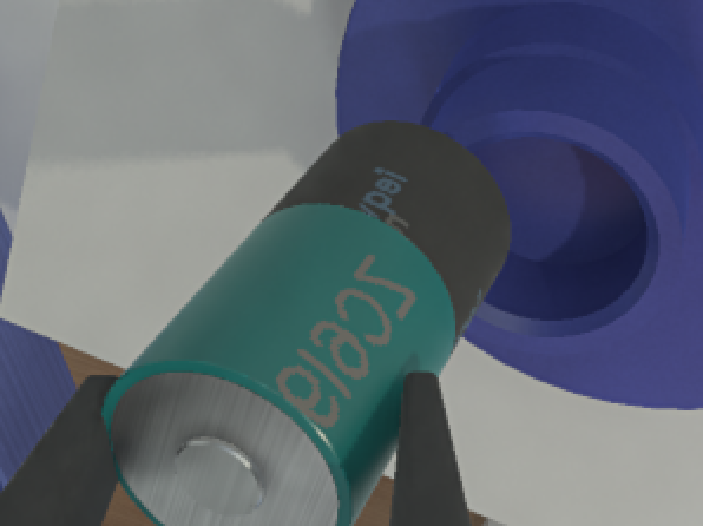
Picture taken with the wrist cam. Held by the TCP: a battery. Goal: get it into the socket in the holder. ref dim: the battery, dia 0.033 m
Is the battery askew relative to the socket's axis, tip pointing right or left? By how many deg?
7° right
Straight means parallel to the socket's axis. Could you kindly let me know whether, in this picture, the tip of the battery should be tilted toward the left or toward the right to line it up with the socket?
The tip should be tilted toward the left.
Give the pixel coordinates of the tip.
(411, 213)
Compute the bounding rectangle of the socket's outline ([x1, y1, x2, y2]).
[431, 143, 646, 327]
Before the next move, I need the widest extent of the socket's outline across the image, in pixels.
218
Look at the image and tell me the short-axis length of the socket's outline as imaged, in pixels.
180
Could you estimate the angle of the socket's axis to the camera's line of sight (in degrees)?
34
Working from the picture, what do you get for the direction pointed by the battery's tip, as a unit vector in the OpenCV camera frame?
[0.29, -0.50, 0.82]
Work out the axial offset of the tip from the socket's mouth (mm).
5.4
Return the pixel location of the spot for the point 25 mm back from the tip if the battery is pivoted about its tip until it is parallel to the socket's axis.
(368, 306)
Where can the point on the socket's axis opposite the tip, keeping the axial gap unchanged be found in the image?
(531, 258)
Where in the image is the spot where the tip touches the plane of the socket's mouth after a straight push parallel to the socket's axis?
(420, 195)
